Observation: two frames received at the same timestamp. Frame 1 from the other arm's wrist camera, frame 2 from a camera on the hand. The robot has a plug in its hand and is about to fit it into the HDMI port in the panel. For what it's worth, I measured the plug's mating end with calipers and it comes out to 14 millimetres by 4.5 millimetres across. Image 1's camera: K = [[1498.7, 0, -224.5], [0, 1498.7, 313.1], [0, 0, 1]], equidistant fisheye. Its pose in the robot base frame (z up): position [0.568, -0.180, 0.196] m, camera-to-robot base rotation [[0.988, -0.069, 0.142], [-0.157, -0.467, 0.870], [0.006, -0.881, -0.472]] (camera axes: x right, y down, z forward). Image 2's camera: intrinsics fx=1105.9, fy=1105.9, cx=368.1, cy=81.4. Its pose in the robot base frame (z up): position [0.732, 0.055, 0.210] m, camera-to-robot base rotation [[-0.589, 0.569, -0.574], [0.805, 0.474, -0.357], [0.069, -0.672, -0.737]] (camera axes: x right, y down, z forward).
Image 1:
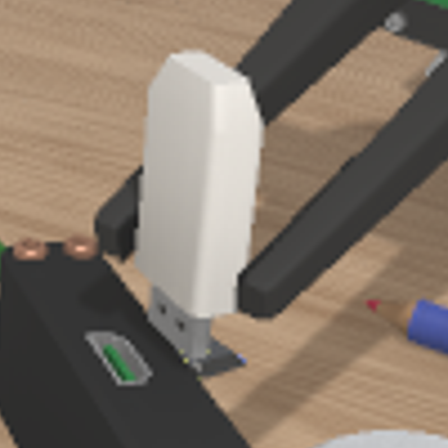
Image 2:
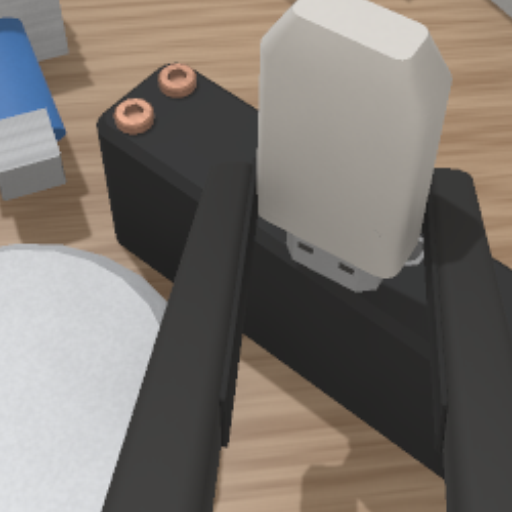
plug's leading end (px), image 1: (180, 338)
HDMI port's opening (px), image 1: (120, 357)
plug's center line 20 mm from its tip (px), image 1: (193, 224)
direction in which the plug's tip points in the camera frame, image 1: [0.03, 0.88, 0.48]
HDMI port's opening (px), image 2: (375, 230)
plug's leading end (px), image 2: (332, 264)
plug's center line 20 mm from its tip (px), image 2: (343, 171)
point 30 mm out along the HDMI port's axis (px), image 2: (393, 89)
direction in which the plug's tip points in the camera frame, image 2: [-0.09, 0.69, 0.72]
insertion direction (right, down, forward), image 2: [-0.07, 0.67, 0.74]
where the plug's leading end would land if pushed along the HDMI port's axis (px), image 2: (331, 276)
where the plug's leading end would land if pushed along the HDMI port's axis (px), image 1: (178, 354)
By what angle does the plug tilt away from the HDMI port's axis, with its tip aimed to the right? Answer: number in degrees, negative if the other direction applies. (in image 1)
2
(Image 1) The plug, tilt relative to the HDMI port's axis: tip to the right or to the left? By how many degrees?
2° right
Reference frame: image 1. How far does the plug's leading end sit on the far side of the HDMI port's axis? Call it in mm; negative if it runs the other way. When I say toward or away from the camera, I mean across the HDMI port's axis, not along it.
4.0
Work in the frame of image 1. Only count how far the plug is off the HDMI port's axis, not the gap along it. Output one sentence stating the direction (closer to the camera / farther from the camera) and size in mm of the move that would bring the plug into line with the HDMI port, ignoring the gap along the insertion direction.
Move it 4.0 mm closer to the camera.
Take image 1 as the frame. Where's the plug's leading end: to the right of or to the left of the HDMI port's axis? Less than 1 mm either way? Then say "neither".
right
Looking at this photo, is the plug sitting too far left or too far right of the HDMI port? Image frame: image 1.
It's sitting too far right.
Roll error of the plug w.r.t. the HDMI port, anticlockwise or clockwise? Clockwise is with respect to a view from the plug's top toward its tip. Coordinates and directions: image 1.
anticlockwise
